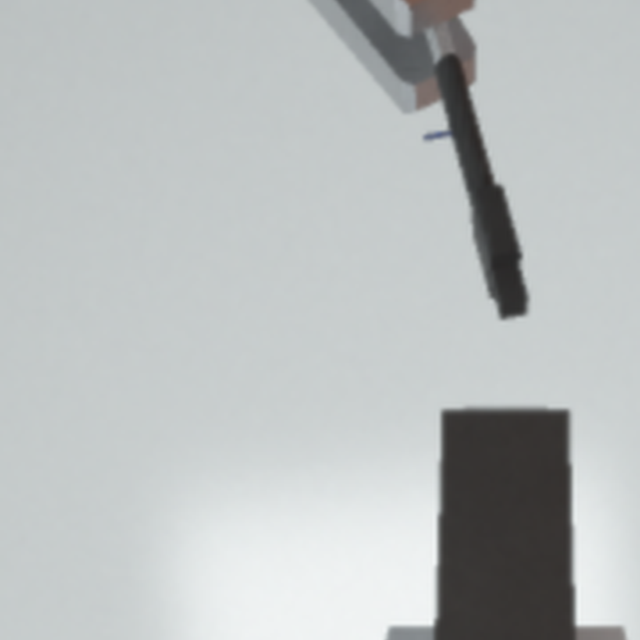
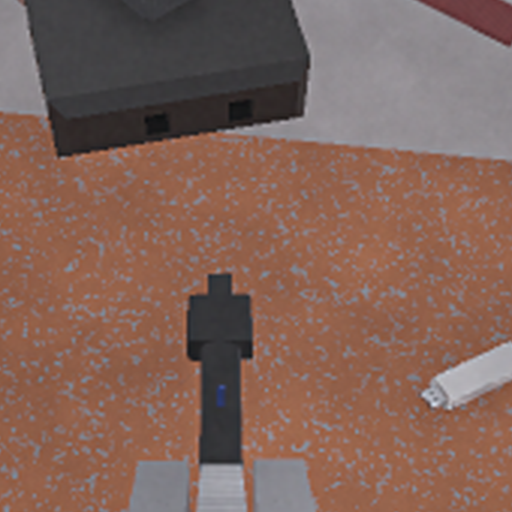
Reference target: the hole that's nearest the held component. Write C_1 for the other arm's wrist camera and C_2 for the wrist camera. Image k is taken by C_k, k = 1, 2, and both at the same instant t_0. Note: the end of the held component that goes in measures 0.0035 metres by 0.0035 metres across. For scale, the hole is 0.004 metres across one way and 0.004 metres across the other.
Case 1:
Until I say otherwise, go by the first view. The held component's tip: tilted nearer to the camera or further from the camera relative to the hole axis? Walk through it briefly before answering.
Tip at (514, 309)
30 mm back along its center line: (458, 106)
If it were straight, that would be at (514, 142)
The difference has a component of 44.4 px nearer to the camera
At about 6.87 px/mm, that's 44.4 / 6.87 = 6.5 mm
Its back end leans asin(6.5 / 30) = 13° that way, so its tip points further from the camera
Answer: Further
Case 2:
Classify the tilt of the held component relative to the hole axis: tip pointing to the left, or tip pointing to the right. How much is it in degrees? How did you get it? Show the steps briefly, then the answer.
Tip at (514, 309)
30 mm back along its center line: (458, 106)
If it were straight, that would be at (514, 142)
The difference has a component of 54.8 px to the left
At about 7.73 px/mm, that's 54.8 / 7.73 = 7.1 mm
Its back end leans asin(7.1 / 30) = 14° that way, so its tip points to the right
Answer: Right, 14 degrees
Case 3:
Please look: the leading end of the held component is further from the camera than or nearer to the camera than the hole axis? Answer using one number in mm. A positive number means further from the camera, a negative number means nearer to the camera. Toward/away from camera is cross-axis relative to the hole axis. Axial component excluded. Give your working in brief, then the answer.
The first view: tip at (514, 309), hole at (508, 498)
The second view: tip at (219, 282), hole at (158, 124)
Let g be the gap along the axis, d the offset away from the first view's camera, and s the offset to the right in the first view
s ≈ 0.8 mm
In the first view it looks 22.4 mm out along the axis: 0.79 g - 0.61 d = 22.4
In the second view it looks 2.7 mm across the axis (right is positive): 0.99 d - 0.16 s = 2.7
Solving: g = 30.6 mm, d = 2.9 mm
Answer: 2.9
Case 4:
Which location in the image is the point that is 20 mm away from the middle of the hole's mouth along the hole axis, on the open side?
(508, 357)
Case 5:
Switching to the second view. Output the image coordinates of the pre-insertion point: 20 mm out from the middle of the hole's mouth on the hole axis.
(185, 225)
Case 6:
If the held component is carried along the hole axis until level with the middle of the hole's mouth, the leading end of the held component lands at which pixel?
(176, 124)
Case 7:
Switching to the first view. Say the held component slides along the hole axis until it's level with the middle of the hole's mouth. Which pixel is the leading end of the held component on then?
(515, 514)
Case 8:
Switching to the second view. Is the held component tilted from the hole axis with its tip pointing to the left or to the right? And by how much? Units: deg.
Right, 10 degrees
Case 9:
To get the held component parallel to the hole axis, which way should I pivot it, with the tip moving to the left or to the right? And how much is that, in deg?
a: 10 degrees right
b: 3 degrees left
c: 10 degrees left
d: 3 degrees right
c
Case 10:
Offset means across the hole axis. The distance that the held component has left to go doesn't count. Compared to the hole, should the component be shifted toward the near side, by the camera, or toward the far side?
Toward the near side, 1.2 mm.
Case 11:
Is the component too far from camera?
Yes
